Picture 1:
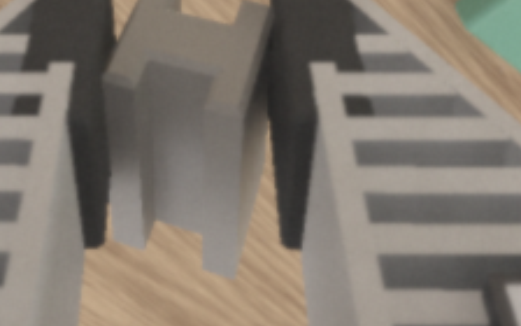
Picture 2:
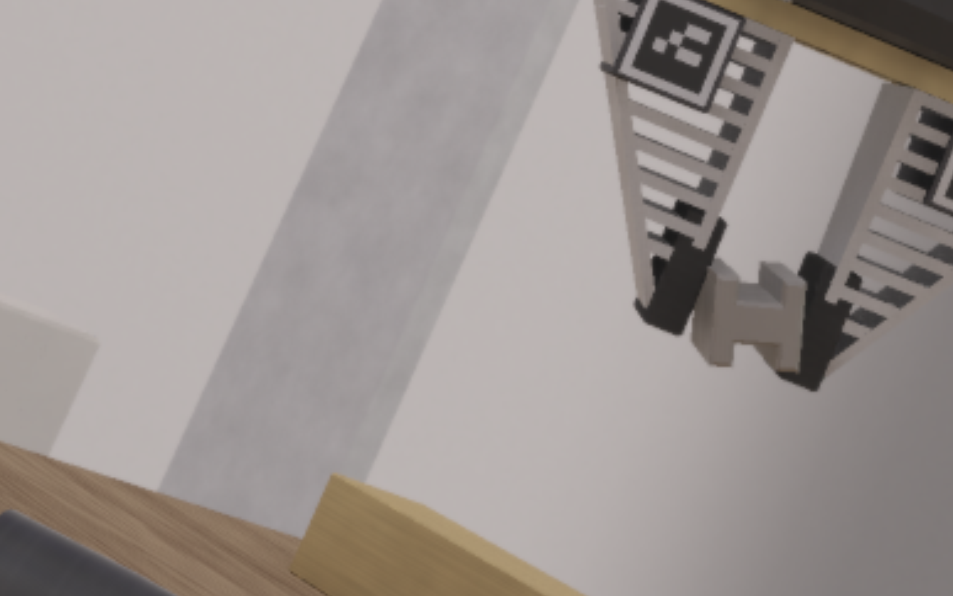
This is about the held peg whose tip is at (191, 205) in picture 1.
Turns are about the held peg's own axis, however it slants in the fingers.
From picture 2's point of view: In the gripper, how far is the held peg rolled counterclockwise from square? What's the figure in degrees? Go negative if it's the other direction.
18
